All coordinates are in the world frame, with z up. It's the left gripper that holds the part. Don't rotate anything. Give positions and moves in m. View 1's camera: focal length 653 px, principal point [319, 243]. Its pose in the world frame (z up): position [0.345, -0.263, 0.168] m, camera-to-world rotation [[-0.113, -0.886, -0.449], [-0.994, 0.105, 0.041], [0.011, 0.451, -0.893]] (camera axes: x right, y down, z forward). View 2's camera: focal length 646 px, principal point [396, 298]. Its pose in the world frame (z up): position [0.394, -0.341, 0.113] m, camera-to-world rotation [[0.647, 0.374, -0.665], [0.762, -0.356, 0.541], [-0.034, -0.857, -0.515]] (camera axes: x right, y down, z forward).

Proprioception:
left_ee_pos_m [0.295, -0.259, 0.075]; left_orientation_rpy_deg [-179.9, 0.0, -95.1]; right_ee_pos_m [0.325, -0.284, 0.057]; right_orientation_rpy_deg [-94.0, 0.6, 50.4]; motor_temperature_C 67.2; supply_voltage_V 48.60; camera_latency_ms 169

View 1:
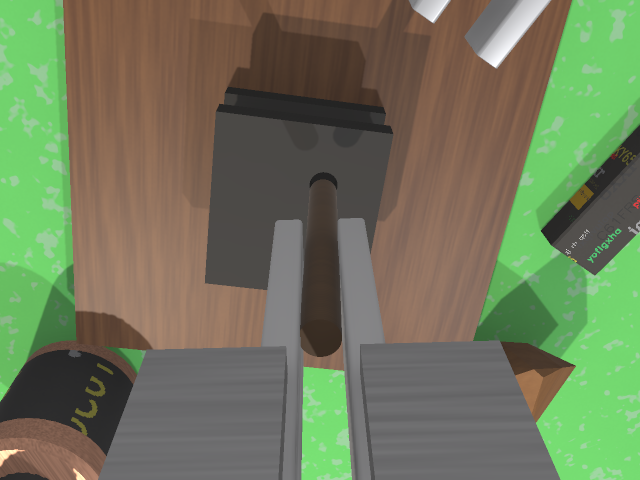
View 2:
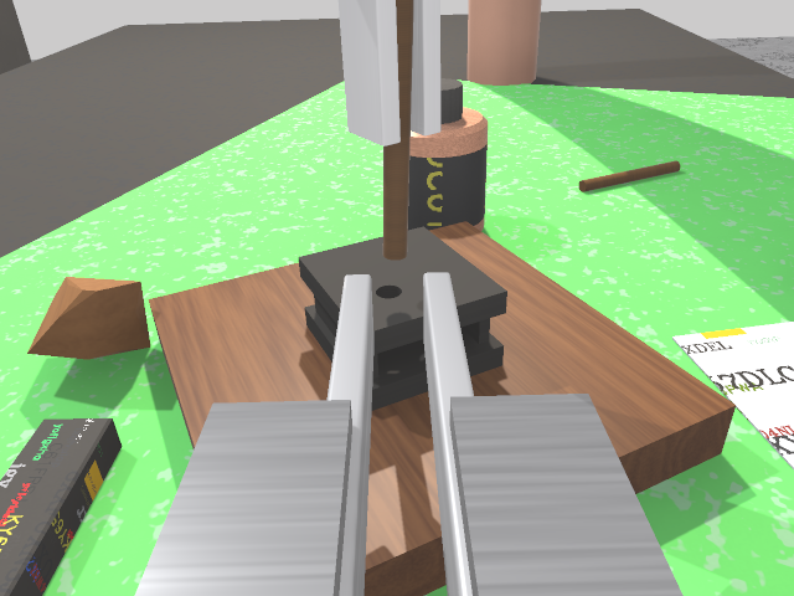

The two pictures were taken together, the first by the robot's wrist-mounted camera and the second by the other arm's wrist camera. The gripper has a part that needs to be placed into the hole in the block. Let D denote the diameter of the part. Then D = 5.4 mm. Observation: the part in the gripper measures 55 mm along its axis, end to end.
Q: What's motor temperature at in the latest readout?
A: 67.2 C
